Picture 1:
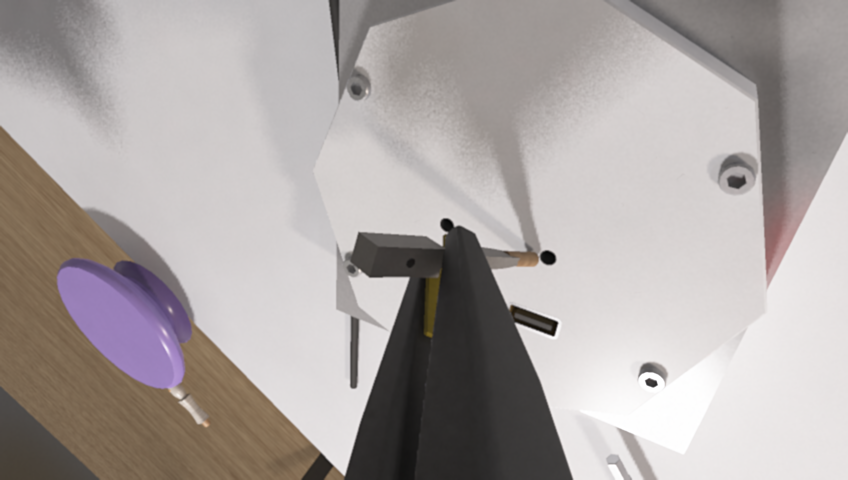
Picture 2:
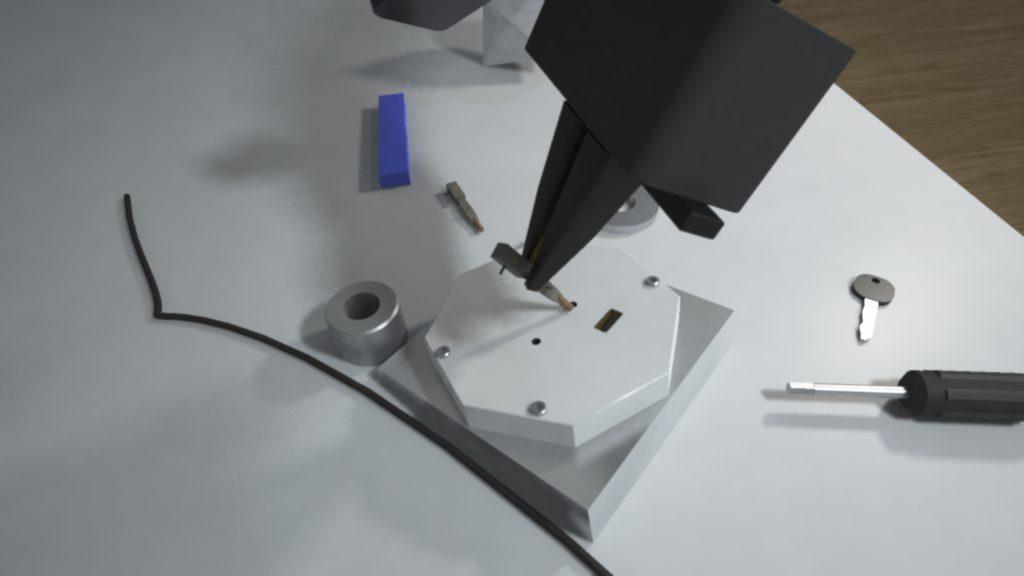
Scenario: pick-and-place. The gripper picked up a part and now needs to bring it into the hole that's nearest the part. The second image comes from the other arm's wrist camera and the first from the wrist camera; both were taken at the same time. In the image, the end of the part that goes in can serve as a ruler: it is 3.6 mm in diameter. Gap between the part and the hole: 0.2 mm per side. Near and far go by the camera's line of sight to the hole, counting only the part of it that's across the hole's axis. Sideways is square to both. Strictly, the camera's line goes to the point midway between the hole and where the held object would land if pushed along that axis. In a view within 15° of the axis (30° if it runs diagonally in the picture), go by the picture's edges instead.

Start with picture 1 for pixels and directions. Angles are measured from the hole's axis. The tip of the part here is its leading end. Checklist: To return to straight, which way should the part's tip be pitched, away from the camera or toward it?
The tip should be pitched 10.9° toward the camera.
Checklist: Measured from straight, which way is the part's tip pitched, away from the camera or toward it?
The tip is pitched 10.9° away from the camera.
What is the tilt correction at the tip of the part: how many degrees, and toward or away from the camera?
10.9° toward the camera
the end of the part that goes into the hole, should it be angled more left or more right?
left
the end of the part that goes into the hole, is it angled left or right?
right
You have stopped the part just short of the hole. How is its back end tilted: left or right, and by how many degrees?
Left, 30.6°
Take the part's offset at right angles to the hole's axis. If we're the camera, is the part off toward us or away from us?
away from us
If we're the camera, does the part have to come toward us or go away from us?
toward us
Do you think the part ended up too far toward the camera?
No
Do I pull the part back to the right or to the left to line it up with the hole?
right
